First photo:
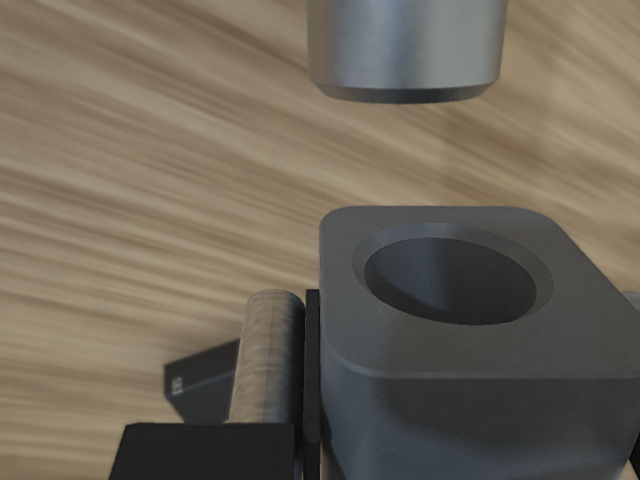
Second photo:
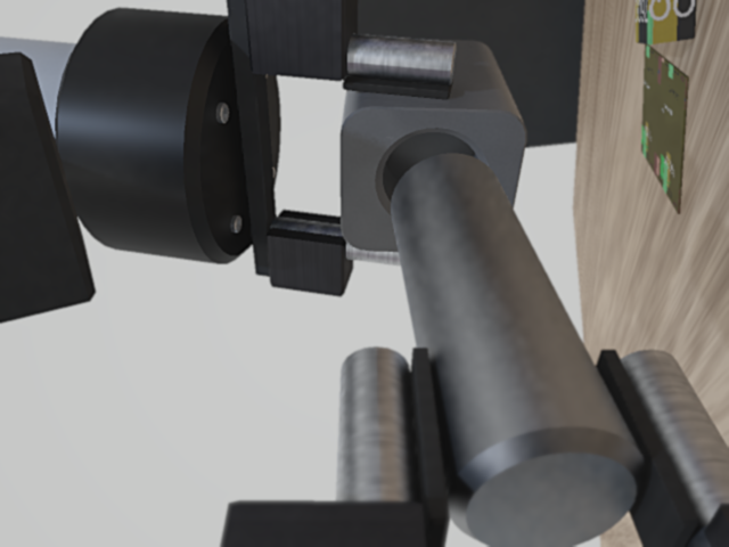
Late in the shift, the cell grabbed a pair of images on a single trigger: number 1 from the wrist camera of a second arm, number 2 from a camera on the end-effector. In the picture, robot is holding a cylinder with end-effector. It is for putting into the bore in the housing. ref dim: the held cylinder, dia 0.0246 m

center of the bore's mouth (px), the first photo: (449, 265)
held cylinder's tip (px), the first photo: (400, 91)
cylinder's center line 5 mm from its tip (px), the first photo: (402, 52)
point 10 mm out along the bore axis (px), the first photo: (457, 207)
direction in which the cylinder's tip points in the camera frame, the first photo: [0.02, 0.92, 0.39]
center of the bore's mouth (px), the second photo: (432, 181)
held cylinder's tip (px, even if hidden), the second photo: (444, 200)
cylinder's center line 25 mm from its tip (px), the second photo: (466, 264)
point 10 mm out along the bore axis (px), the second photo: (434, 200)
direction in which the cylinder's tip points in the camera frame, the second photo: [-0.06, -0.58, 0.81]
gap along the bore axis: 26.7 mm
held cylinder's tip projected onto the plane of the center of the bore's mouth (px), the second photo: (436, 148)
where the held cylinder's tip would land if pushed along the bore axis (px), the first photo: (386, 264)
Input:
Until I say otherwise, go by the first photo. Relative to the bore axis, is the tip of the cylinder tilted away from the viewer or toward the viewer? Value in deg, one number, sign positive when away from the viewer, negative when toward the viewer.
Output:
-4
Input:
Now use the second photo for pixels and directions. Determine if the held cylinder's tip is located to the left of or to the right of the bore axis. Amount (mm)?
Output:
right, 2.4 mm
